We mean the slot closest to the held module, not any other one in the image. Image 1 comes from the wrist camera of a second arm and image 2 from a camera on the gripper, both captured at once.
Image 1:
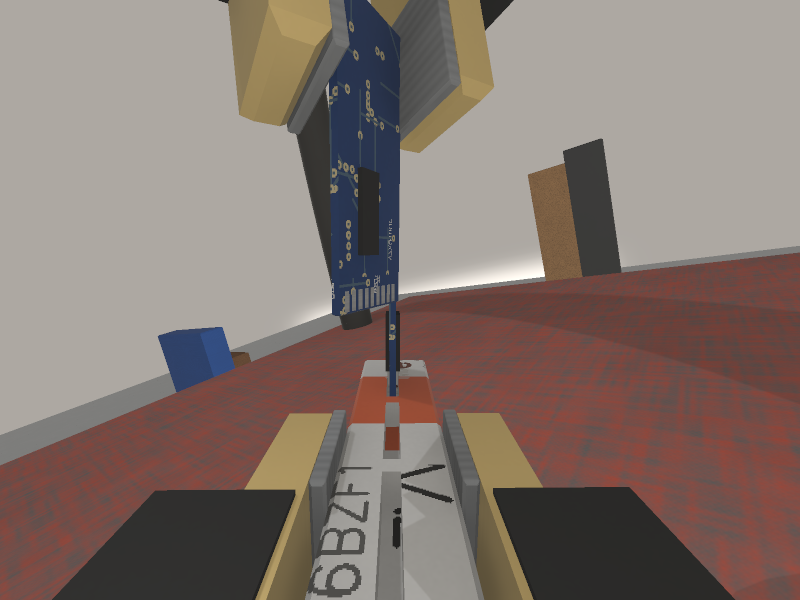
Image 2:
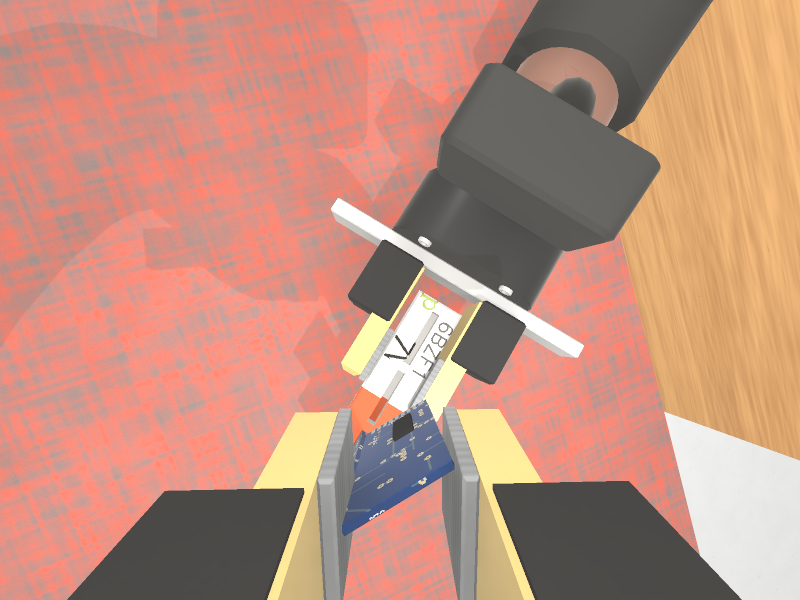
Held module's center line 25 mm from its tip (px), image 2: [397, 444]
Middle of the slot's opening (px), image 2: [386, 397]
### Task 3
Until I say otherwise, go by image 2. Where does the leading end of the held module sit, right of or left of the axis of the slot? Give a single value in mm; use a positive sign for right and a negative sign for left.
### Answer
3.7
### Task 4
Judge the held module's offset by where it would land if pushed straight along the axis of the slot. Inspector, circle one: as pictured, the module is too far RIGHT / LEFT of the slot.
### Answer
Right
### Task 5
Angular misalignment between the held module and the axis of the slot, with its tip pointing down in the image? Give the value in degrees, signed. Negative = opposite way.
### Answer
-1
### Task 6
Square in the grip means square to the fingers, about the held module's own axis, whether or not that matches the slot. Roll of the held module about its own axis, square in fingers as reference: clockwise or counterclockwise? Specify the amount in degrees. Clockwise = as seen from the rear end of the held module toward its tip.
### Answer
Counterclockwise, 29°
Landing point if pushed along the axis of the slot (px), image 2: [396, 403]
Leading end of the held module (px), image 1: [369, 307]
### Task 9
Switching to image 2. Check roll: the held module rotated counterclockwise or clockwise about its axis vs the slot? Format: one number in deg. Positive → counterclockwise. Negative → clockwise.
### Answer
-29
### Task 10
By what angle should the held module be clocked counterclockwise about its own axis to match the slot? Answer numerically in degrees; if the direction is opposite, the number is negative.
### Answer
29
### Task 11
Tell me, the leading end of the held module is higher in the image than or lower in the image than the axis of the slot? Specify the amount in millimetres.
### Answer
Lower, 2.3 mm
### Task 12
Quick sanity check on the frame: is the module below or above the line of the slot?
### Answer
Below
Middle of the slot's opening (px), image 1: [392, 426]
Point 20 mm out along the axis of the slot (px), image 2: [385, 408]
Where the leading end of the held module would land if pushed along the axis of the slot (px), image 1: [370, 426]
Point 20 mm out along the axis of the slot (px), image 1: [392, 329]
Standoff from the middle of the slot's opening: 24.3 mm
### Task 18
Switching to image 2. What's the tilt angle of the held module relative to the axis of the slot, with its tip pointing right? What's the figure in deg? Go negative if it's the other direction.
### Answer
1
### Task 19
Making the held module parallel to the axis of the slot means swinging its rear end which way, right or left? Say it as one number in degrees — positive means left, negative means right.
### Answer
-1
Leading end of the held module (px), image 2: [397, 418]
